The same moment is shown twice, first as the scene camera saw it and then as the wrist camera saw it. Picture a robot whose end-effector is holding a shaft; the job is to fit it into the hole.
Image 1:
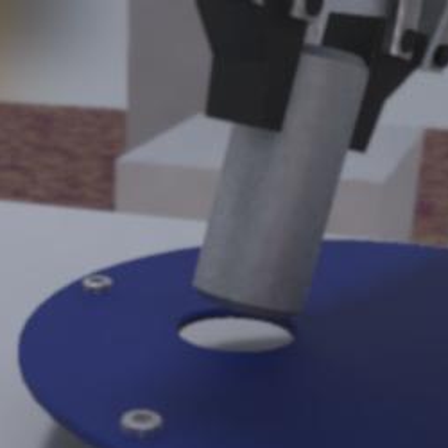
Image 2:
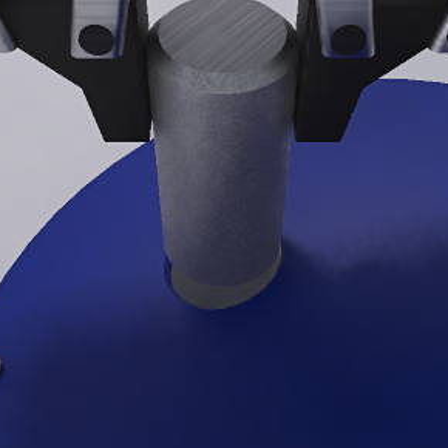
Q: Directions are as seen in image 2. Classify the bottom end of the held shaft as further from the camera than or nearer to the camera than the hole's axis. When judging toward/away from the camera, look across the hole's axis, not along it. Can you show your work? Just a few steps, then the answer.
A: Image 2: tip at (222, 244), hole at (222, 256)
Image 1: tip at (244, 306), hole at (236, 328)
Let g be the gap along the axis, d the offset away from image 2's camera, and s the offset to the right in image 2
s ≈ 0.9 mm
In image 2 it looks 2.1 mm out along the axis: 0.65 g + 0.76 d = 2.1
In image 1 it looks 4.4 mm out along the axis: 0.94 g + 0.11 d + 0.33 s = 4.4
Solving: g = 4.5 mm, d = -1.1 mm
=> nearer

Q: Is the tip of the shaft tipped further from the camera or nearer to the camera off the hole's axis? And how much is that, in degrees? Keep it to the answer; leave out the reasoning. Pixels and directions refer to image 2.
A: 7° further
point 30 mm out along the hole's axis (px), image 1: (245, 177)
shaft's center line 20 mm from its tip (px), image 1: (271, 205)
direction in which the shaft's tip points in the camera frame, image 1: [-0.21, 0.94, 0.27]
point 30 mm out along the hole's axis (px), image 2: (173, 149)
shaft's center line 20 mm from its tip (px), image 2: (222, 172)
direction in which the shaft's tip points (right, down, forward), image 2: [0.00, 0.67, 0.74]
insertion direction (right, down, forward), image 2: [0.27, 0.66, 0.70]
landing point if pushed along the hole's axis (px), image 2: (228, 258)
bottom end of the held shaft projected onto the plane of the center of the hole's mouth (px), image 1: (243, 327)
